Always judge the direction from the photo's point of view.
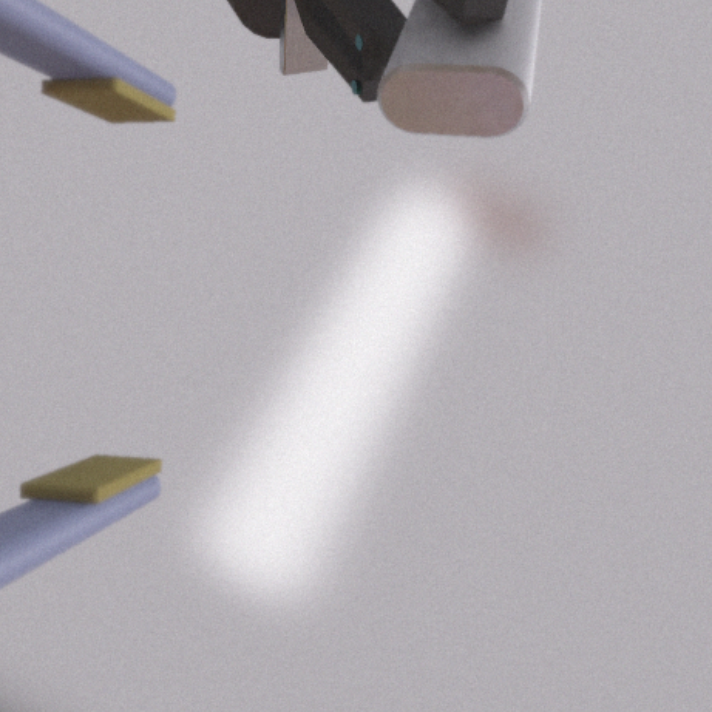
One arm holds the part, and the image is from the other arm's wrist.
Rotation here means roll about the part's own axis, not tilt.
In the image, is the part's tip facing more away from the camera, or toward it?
toward

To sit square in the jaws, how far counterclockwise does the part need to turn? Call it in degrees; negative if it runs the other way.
-10
